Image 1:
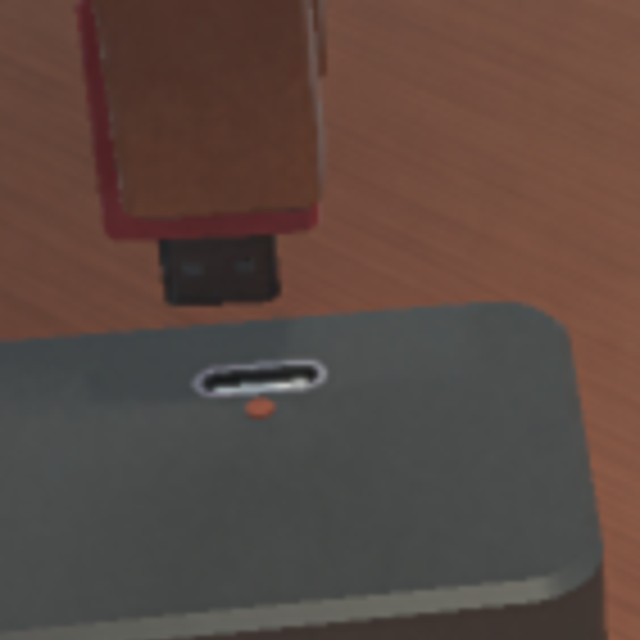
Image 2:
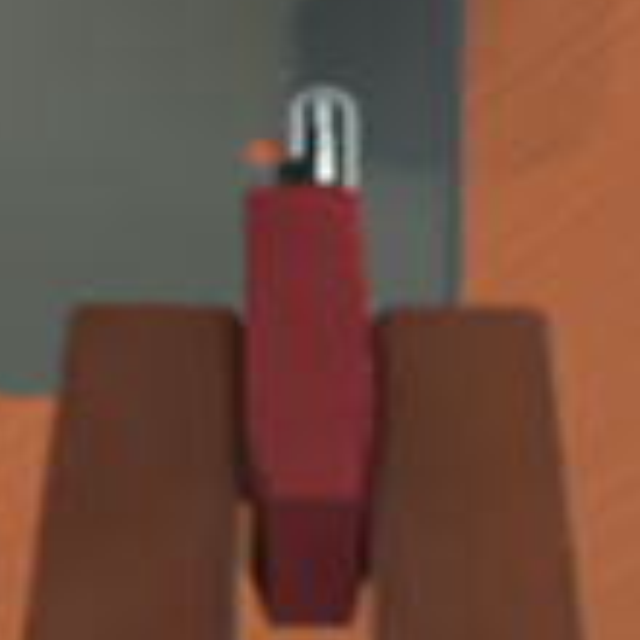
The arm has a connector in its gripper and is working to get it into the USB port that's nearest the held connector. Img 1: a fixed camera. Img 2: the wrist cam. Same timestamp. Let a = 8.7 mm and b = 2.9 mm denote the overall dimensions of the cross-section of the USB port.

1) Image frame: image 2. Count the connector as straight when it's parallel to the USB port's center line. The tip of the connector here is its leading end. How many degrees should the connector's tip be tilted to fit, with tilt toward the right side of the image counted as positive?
2°
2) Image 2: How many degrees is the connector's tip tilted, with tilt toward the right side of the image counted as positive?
-2°
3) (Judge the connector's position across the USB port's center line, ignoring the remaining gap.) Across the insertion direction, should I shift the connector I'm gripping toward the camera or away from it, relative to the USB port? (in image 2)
I should shift it away from the camera.
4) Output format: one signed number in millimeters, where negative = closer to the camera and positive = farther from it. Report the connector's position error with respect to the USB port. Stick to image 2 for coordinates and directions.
-1.8
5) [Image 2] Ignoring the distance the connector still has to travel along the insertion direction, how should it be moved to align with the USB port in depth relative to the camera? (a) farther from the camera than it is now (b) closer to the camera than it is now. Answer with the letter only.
a
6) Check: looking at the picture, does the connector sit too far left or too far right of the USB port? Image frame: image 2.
Too far left
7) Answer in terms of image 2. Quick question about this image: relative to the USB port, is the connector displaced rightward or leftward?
It's displaced leftward.
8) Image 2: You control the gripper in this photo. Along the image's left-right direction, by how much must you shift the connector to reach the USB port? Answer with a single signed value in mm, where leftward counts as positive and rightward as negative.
-1.8 mm
